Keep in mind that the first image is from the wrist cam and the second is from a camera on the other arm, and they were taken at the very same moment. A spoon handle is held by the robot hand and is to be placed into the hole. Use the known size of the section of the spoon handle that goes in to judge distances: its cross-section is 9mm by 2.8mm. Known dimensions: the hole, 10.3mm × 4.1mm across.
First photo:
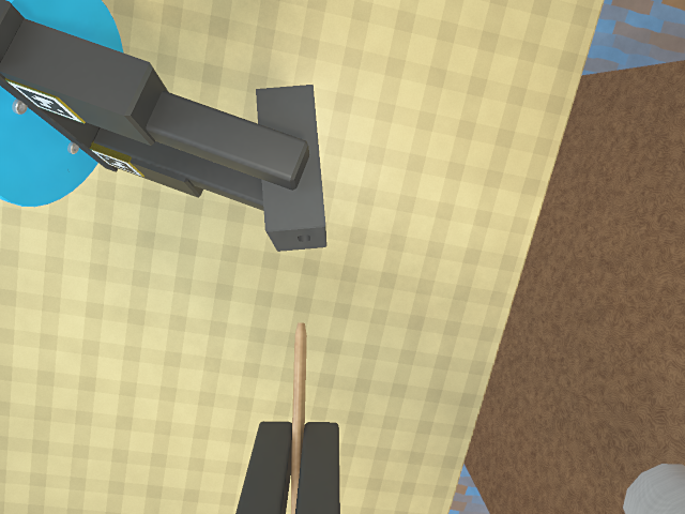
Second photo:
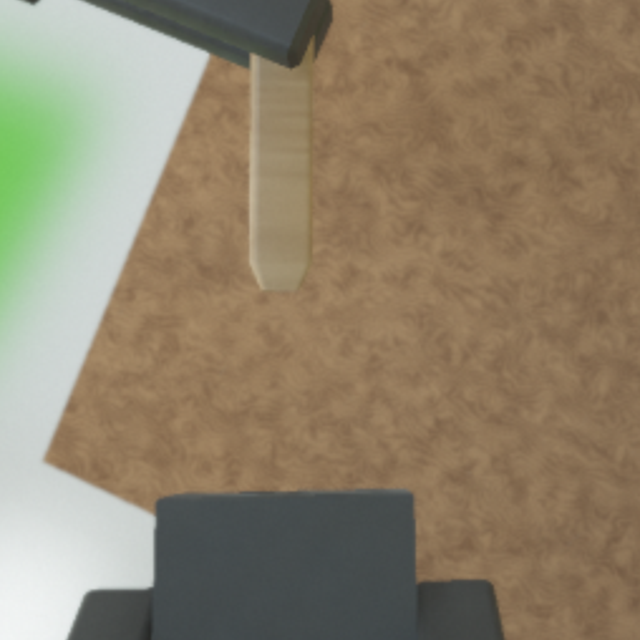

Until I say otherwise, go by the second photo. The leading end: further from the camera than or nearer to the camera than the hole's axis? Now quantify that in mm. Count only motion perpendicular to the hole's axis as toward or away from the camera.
Nearer, 3.3 mm
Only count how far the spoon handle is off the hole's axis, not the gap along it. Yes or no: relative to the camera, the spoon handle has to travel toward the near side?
No
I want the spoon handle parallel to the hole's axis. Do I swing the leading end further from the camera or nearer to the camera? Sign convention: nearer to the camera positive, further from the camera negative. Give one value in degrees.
6
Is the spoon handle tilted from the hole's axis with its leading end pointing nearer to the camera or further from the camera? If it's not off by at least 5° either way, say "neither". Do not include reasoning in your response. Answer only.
Further
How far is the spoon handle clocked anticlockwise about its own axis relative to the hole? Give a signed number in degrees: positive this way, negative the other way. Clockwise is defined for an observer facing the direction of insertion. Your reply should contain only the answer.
7
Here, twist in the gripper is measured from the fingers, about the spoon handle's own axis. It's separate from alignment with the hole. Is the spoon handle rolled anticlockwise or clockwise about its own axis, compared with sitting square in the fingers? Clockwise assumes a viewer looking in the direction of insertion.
Anticlockwise
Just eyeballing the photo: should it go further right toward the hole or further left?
It should go further left.
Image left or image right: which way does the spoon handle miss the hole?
Image right
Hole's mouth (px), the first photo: (304, 238)
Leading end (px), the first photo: (301, 323)
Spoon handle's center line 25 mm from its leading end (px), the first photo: (299, 402)
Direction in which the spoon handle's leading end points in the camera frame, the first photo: [0.02, -0.99, 0.17]
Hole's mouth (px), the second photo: (273, 492)
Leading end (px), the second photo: (280, 290)
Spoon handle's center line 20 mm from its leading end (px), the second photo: (281, 149)
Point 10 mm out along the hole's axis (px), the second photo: (273, 419)
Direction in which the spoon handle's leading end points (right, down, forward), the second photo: [0.01, 0.99, -0.11]
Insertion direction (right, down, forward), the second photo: [0.02, 0.98, -0.22]
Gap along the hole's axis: 27.7 mm
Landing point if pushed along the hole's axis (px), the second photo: (280, 493)
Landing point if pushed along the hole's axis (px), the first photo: (294, 240)
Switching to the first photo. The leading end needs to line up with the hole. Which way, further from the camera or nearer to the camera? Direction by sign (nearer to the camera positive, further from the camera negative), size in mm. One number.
1.4
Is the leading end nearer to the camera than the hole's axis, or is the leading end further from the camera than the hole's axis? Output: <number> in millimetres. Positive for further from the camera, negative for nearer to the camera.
1.4
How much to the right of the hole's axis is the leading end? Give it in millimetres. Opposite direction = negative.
-3.2
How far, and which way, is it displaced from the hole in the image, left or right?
3.2 mm left
